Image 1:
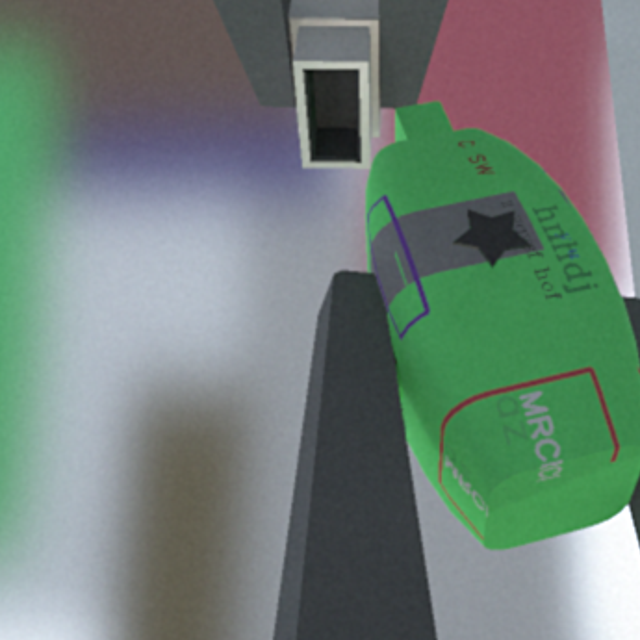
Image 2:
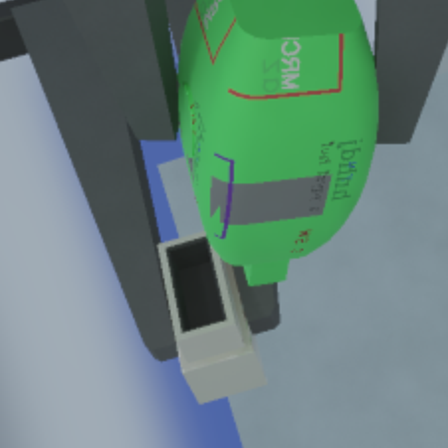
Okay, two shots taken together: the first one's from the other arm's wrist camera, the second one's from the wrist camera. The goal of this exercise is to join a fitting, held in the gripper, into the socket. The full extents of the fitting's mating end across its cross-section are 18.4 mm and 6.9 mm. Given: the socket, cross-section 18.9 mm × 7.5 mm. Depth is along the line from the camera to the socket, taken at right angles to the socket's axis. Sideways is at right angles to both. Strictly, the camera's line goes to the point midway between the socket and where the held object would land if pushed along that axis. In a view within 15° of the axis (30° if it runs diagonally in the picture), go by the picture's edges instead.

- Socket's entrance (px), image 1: (333, 117)
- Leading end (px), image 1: (416, 147)
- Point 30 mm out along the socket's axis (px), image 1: (319, 265)
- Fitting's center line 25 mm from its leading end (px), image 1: (466, 269)
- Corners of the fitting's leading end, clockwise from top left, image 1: (395, 108), (437, 100), (435, 182), (396, 190)
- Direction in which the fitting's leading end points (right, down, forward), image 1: [-0.24, -0.68, 0.69]
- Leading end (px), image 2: (255, 246)
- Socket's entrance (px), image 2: (195, 282)
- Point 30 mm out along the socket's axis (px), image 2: (152, 189)
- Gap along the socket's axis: 6.2 mm
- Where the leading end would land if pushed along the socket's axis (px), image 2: (261, 264)
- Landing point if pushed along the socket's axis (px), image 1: (416, 120)
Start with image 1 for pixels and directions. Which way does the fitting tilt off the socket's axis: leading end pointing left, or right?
Left
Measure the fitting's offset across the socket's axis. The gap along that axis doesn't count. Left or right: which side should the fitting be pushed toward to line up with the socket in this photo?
left
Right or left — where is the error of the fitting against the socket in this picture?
Right
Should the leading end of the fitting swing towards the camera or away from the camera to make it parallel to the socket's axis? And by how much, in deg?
1° towards
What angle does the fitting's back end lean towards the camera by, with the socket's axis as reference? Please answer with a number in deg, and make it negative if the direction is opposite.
1
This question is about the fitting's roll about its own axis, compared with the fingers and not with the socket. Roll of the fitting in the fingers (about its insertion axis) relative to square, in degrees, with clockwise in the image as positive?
-17°
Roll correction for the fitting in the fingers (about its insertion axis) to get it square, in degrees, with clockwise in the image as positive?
17°
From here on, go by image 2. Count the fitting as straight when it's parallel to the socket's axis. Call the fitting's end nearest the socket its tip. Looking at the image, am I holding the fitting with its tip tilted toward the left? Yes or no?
Yes
